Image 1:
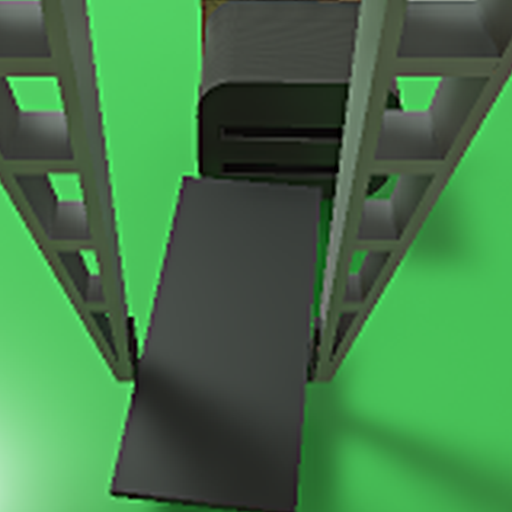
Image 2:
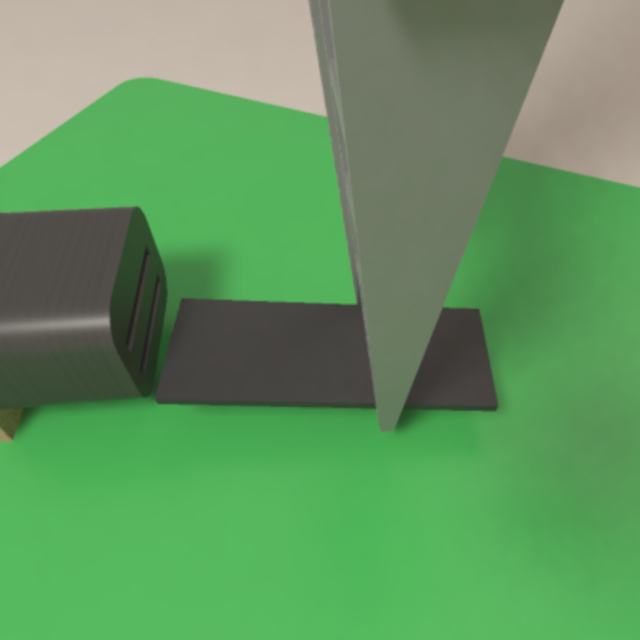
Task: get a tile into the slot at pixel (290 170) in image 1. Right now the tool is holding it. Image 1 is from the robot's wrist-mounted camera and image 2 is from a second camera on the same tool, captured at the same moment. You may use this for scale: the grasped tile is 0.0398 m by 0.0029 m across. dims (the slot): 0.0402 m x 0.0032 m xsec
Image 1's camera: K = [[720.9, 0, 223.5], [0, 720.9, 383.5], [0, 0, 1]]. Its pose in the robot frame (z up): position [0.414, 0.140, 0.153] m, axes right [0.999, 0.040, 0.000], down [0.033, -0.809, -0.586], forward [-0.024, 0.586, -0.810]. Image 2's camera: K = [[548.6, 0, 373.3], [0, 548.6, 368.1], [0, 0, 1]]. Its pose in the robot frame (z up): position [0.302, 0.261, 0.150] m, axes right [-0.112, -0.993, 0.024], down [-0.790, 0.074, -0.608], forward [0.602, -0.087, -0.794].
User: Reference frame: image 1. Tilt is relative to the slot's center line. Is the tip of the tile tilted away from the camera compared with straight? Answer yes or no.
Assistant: no
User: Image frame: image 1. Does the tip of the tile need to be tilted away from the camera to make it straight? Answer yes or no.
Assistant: yes
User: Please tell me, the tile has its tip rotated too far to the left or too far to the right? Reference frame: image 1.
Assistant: Too far to the right.
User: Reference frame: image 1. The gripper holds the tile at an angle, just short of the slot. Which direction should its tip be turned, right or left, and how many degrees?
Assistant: Left, 5.2 degrees
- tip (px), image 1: [251, 185]
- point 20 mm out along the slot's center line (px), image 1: [291, 216]
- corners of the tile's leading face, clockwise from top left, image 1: [183, 175], [322, 187], [320, 194], [183, 183]
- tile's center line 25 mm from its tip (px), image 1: [241, 248]
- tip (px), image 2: [169, 347]
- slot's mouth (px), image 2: [151, 322]
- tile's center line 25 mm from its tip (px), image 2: [252, 350]
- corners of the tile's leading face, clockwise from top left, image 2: [181, 298], [182, 304], [156, 404], [154, 398]
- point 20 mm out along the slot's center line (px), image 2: [215, 318]
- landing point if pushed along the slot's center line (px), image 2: [146, 349]
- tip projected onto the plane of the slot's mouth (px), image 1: [252, 169]
